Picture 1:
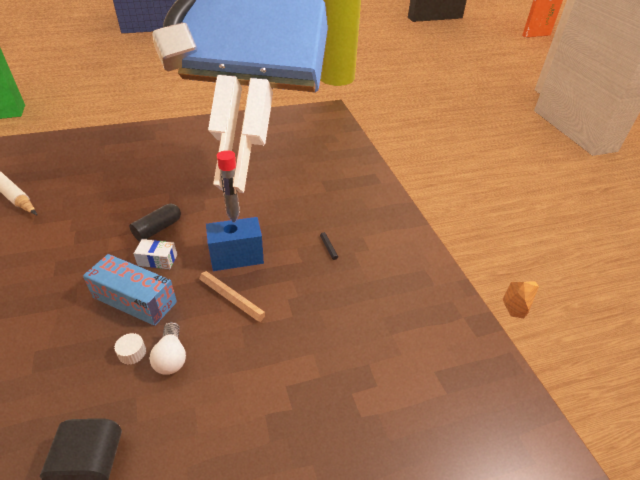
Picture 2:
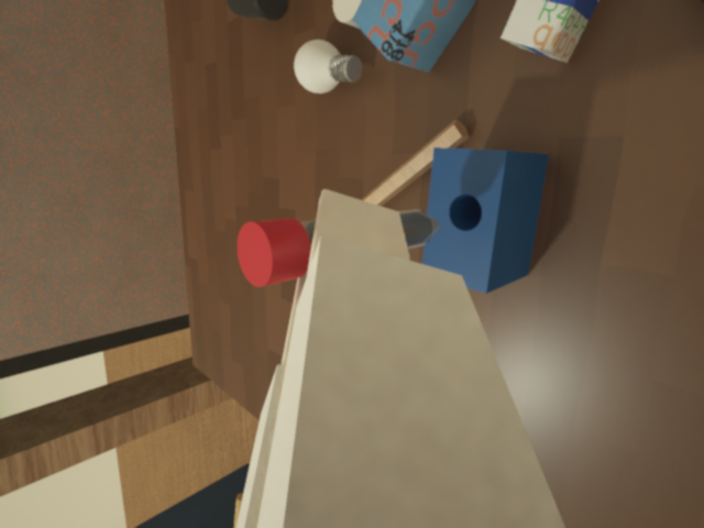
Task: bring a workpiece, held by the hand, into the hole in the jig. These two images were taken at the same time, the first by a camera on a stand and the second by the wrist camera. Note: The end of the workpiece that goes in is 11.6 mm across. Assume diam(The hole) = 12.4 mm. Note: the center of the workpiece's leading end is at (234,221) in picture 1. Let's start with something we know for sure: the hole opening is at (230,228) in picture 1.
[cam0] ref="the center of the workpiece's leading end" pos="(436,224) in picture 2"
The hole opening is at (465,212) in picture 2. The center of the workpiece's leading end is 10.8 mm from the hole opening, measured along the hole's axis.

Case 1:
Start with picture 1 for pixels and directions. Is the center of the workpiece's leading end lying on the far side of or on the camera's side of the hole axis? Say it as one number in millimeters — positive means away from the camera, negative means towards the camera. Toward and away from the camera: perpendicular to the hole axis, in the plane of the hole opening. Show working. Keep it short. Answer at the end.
Picture 1: leading end at (234,221), hole at (230,228)
Picture 2: leading end at (436,224), hole at (465,212)
Let g be the gap along the axis, d the offset away from picture 1's camera, and s the offset to the right in picture 1
s ≈ 3.9 mm
In picture 1 it looks 5.6 mm out along the axis: 0.75 g + 0.66 d = 5.6
In picture 2 it looks 9.6 mm out along the axis: 0.5 g - 0.83 d + 0.25 s = 9.6
Solving: g = 10.9 mm, d = -3.9 mm
=> -3.9
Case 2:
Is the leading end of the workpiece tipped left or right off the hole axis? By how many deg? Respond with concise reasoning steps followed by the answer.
Leading end at (234,221)
50 mm back along its center line: (228,174)
If it were straight, that would be at (228,174)
The difference has a component of 0.0 px right
At about 1.28 px/mm, that's 0.0 / 1.28 = 0.0 mm
Its rear end leans asin(0.0 / 50) = 0° that way
=> 0 deg
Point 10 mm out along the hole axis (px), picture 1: (229,220)
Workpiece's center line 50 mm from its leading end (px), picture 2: (318,244)
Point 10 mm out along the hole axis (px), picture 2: (448,215)
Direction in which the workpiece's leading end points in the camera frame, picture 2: [0.70, -0.15, 0.70]
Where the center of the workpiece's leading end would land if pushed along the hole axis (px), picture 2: (453,222)
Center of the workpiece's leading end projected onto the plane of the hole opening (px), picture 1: (235,231)
